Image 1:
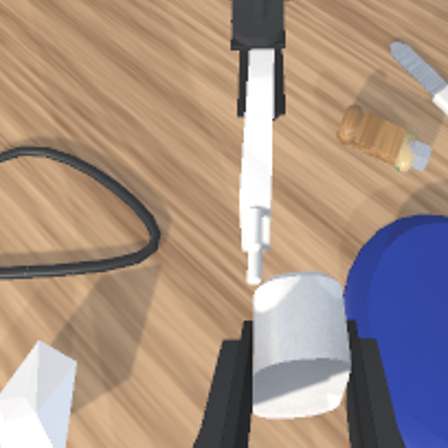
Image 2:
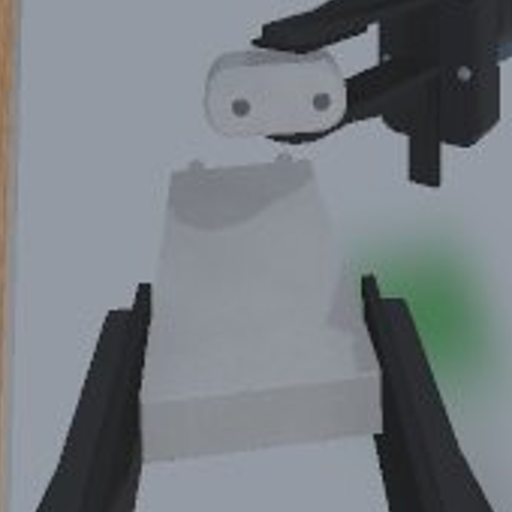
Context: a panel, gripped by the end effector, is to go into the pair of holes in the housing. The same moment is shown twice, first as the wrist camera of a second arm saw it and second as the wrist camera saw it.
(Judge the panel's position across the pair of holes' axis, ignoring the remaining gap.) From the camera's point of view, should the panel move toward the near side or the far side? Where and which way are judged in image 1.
Toward the near side.
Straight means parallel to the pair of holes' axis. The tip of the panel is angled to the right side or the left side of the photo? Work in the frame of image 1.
It is angled to the left side.
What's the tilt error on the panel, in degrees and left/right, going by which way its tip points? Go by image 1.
2° left
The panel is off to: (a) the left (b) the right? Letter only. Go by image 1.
a
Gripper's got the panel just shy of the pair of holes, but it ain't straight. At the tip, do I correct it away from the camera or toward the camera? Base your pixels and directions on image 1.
Toward
